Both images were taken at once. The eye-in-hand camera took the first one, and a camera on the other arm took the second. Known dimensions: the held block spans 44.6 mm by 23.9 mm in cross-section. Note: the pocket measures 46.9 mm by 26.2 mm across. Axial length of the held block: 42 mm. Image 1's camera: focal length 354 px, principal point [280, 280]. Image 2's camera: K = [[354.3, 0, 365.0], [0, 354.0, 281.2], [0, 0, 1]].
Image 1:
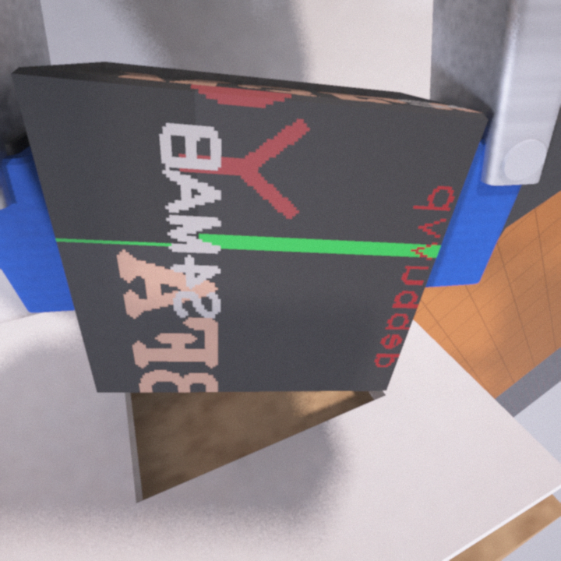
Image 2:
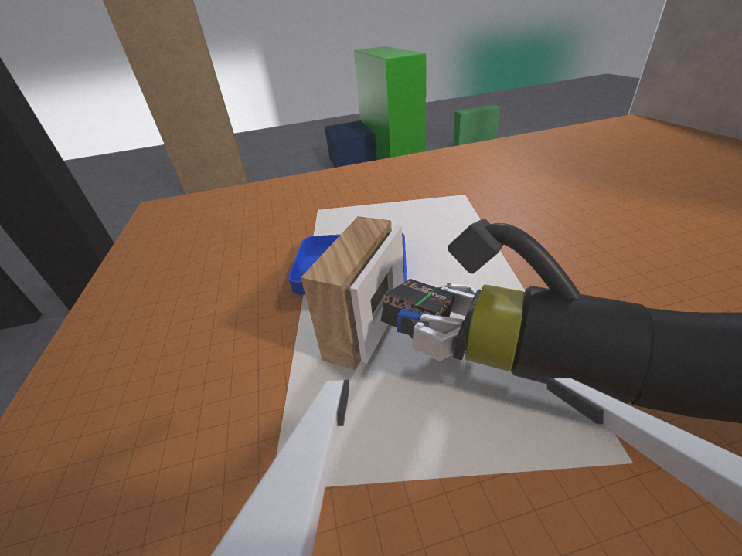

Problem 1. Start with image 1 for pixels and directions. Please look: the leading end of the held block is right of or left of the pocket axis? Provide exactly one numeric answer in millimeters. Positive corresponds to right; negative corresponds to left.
0.5

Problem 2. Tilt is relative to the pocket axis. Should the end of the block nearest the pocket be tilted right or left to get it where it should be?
right

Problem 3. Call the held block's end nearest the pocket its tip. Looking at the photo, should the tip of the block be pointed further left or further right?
It should be pointed further right.

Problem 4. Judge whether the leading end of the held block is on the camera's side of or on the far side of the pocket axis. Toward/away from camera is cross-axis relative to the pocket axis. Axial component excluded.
Far side

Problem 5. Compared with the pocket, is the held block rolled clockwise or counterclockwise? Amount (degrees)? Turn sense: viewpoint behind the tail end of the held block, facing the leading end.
Clockwise, 19°

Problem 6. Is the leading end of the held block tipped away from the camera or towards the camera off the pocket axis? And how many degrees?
Towards, 6°

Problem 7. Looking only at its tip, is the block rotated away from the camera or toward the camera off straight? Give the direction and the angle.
Toward the camera, 6°
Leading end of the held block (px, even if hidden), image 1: [248, 341]
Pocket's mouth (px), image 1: [250, 384]
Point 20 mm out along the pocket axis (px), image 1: [242, 313]
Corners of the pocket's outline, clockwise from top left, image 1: [122, 374], [321, 310], [386, 395], [136, 503]
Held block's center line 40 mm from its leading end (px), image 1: [262, 99]
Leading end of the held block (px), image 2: [395, 298]
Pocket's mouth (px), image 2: [382, 294]
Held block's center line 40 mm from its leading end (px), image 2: [440, 315]
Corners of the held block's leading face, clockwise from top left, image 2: [385, 294], [409, 278], [404, 302], [380, 320]
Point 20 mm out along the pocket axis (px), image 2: [405, 299]
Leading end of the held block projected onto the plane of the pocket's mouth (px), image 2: [382, 295]
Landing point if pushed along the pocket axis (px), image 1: [252, 379]

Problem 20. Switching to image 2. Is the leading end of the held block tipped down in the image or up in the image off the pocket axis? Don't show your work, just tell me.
Up
